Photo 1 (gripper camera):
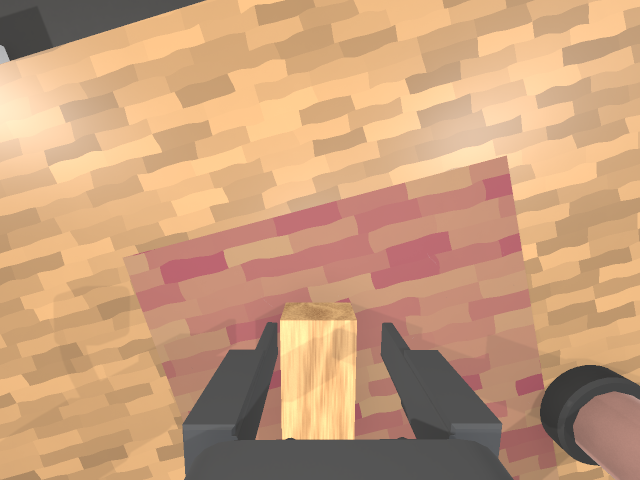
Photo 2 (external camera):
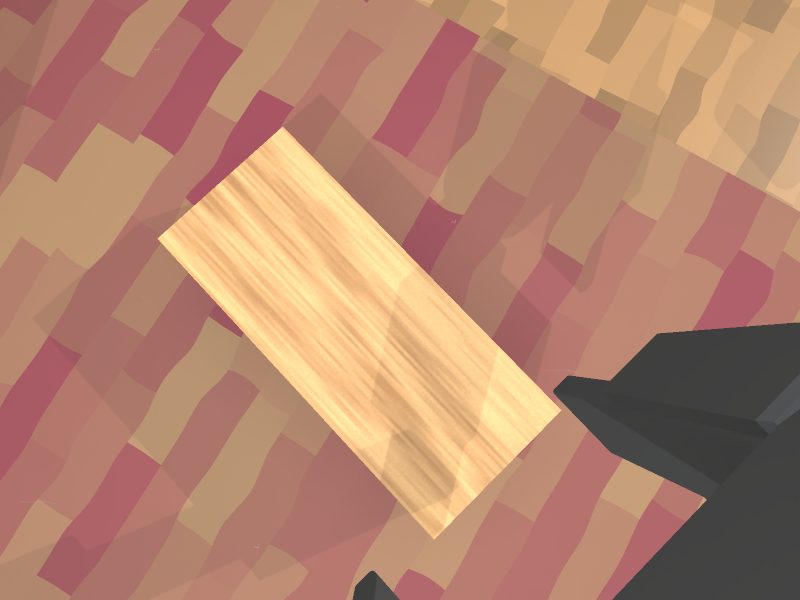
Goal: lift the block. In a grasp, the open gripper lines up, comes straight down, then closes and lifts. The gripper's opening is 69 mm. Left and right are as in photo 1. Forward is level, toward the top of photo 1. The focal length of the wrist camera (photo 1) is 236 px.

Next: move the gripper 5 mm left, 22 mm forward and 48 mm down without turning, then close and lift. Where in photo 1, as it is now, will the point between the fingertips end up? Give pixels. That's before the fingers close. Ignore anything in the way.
(320, 285)

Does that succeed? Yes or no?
No
